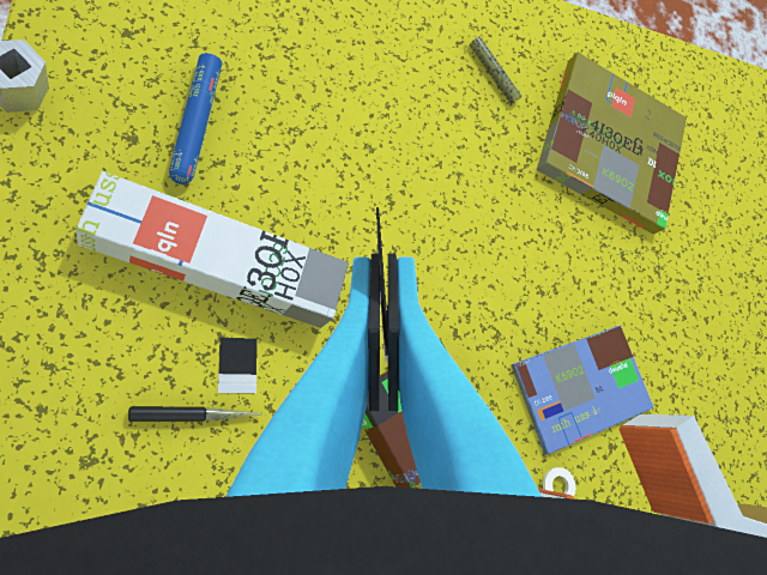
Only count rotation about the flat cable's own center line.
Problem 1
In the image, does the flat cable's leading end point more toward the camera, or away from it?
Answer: Away
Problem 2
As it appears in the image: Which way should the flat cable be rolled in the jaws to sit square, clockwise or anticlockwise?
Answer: Clockwise
